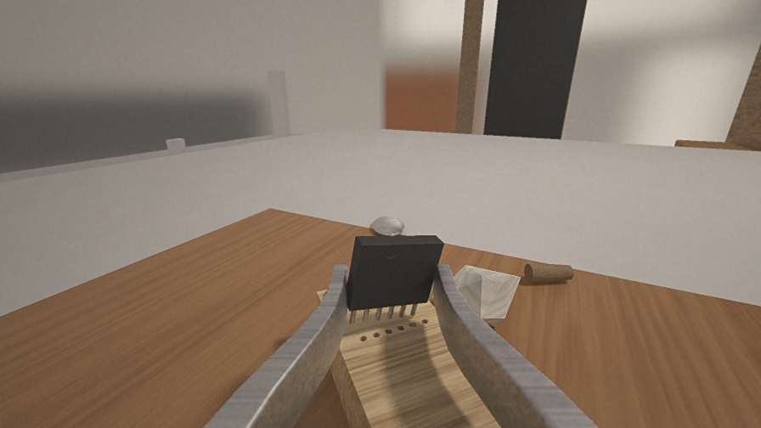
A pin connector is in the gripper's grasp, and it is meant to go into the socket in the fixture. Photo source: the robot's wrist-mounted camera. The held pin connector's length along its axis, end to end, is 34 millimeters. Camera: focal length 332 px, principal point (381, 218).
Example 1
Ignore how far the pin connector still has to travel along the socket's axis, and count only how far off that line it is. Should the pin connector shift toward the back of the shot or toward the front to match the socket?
Toward the front

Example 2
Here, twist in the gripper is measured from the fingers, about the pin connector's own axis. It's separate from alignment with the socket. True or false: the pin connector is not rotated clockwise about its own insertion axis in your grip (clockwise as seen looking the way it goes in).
True

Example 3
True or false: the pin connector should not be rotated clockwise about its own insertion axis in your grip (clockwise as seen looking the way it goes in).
False

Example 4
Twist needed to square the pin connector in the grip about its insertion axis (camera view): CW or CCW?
CW

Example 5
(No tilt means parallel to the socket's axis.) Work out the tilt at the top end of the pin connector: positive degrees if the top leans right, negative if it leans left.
+11°

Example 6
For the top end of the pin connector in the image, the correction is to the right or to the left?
left

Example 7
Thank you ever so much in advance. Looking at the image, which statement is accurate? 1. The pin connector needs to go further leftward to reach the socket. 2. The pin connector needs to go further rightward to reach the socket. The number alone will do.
2
